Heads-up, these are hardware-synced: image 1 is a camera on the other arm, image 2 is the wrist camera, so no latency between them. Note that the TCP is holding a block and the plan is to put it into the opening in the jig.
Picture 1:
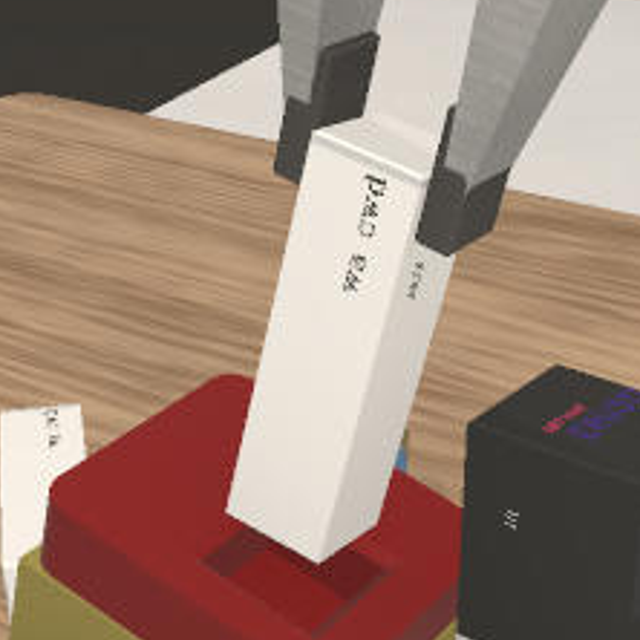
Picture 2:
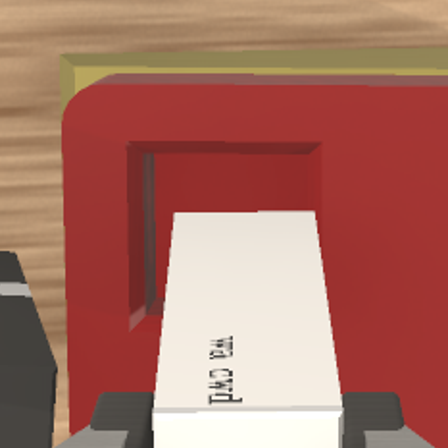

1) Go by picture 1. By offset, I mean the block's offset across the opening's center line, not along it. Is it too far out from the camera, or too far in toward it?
Too far out from the camera, 5.6 mm.
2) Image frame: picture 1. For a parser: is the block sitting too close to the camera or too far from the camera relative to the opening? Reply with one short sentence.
It is too far from the camera.
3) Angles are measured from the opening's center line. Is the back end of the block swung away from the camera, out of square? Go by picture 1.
Yes
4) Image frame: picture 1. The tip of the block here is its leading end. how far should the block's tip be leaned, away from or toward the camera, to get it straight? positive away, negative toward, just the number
+9°
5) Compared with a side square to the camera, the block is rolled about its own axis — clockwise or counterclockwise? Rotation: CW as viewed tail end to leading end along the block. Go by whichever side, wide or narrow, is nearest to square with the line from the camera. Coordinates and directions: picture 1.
Clockwise
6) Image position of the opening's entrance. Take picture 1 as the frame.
(296, 556)
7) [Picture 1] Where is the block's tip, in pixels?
(301, 520)
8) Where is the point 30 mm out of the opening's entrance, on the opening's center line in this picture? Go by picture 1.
(336, 420)
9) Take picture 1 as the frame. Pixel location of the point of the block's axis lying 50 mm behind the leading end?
(372, 251)
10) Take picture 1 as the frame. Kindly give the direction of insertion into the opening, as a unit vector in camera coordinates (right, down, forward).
[-0.21, 0.71, 0.67]
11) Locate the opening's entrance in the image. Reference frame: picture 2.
(224, 238)
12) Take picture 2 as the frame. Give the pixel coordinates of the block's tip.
(245, 277)
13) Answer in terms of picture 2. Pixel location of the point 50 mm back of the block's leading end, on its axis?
(247, 428)
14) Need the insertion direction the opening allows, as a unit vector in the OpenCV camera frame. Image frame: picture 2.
[0.06, -0.21, 0.97]
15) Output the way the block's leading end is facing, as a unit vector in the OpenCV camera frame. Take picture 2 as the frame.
[-0.03, -0.34, 0.94]
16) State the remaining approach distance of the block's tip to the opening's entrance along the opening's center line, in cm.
0.34 cm
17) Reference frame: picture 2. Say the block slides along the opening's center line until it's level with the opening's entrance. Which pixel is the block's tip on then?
(247, 272)
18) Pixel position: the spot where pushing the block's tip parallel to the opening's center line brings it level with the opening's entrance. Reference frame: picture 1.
(297, 534)
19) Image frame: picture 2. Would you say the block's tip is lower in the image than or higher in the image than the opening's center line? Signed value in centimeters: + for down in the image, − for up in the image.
0.47
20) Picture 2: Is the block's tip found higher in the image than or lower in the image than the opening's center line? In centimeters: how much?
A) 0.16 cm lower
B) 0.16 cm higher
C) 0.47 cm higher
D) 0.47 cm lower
D
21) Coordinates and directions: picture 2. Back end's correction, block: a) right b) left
b
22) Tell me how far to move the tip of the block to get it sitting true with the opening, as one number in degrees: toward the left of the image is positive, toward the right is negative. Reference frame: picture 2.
-5°
